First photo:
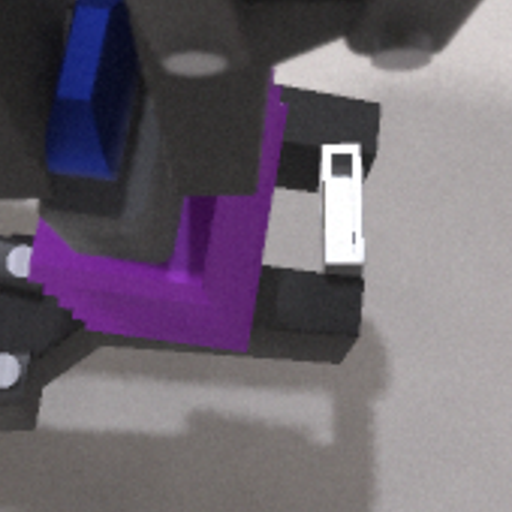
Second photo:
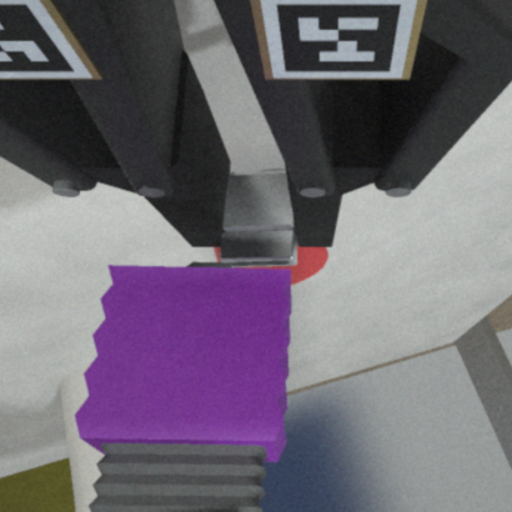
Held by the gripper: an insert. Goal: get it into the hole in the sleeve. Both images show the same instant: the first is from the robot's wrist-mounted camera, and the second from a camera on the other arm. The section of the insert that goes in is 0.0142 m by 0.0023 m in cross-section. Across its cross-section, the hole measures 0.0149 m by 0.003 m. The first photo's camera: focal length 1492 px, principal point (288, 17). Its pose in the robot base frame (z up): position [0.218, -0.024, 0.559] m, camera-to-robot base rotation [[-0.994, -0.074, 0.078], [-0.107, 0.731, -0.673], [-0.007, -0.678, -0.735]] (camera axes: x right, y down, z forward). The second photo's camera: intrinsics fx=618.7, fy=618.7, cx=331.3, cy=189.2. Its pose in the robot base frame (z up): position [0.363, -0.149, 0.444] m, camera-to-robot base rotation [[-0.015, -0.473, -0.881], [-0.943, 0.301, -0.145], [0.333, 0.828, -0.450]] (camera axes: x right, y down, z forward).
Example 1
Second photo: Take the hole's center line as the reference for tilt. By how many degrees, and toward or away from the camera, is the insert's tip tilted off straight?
7 degrees, away from the camera.
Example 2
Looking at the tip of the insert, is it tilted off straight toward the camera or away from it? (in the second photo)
Away
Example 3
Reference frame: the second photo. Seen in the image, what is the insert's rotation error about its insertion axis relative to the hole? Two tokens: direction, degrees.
clockwise 10
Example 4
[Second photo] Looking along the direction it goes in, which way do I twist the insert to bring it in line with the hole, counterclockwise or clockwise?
Twist it 10° counterclockwise.
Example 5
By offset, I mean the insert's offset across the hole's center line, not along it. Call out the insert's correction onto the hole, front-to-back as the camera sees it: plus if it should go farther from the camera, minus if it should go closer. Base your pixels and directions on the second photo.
+18 mm
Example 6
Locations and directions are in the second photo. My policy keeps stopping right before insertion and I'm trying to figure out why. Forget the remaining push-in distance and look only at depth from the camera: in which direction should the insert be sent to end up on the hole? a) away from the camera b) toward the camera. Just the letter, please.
a
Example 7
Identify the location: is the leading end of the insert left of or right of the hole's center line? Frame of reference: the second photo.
left
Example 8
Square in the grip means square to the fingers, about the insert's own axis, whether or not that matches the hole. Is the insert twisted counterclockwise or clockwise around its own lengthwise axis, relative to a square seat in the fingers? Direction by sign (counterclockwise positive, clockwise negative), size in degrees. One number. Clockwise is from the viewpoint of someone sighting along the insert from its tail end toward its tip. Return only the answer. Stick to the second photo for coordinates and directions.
-10
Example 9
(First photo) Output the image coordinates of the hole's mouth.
(343, 202)
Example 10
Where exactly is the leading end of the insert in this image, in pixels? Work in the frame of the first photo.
(197, 226)
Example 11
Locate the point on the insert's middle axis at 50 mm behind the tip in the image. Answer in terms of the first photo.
(113, 99)
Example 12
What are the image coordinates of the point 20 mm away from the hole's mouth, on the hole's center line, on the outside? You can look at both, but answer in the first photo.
(347, 161)
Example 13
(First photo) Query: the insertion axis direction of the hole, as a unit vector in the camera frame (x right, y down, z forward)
[0.00, 0.38, 0.92]
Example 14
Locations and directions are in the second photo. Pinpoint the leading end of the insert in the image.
(210, 263)
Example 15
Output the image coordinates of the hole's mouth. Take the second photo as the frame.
(258, 263)
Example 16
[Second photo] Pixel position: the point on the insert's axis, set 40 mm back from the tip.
(184, 474)
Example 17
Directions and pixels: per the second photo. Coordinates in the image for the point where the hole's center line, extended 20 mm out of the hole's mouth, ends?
(252, 347)
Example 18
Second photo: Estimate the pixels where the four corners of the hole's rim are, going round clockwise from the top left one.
(226, 262), (287, 260), (290, 264), (230, 266)
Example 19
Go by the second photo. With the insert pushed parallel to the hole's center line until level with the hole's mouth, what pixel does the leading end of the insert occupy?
(213, 232)
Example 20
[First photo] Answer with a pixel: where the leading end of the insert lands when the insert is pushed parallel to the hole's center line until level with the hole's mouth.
(200, 238)
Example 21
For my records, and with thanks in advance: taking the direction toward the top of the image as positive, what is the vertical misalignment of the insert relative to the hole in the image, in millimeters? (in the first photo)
-5 mm
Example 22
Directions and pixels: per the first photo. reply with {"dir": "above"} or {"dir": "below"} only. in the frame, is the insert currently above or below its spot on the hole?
{"dir": "below"}
